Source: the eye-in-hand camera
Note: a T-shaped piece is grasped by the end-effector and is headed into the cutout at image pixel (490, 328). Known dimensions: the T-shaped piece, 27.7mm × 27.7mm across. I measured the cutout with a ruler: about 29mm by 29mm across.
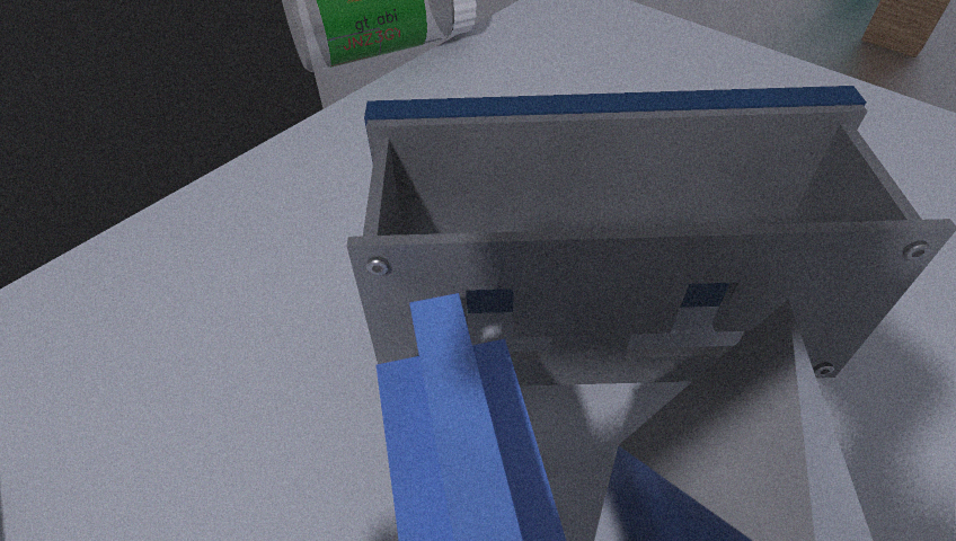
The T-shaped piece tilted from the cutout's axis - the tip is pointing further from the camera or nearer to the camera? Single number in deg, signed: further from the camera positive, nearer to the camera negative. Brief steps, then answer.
If it were straight, the T-shaped piece would be seen about 56° from end-on
It's seen about 56° from end-on
Its rear end leans 56 - 56 = 0°
Answer: 0
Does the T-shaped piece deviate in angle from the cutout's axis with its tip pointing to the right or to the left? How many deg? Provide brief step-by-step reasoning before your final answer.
Tip at (439, 339)
30 mm back along its center line: (470, 481)
If it were straight, that would be at (436, 484)
The difference has a component of 34.1 px to the right
At about 5.81 px/mm, that's 34.1 / 5.81 = 5.9 mm
Its rear end leans asin(5.9 / 30) = 11° that way, so its tip points to the left
Answer: left, 11 degrees
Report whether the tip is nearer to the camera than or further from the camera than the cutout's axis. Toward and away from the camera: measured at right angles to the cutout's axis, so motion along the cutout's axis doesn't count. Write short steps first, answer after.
Tip at (439, 339), cutout at (490, 328)
Gap along the axis ≈ 11.7 mm
Pushed straight in, it lands at (440, 294)
Its miss has a component of 34.7 px nearer to the camera
Scale that way ≈ 2.66 px/mm
Offset = 34.7 / 2.66 = 13.0 mm
Answer: nearer
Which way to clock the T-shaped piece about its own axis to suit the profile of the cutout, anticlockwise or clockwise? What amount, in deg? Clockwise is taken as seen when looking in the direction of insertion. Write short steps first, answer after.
Across its tip, its midline runs from (372, 352) to (505, 326)
Matched to the cutout, that would run from (372, 352) to (505, 326)
So it's rolled about 0°
Answer: 0 degrees
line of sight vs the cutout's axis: 55 degrees
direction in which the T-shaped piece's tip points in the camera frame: [-0.21, -0.73, 0.65]
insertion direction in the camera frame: [-0.02, -0.75, 0.66]
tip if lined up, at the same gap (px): (492, 371)
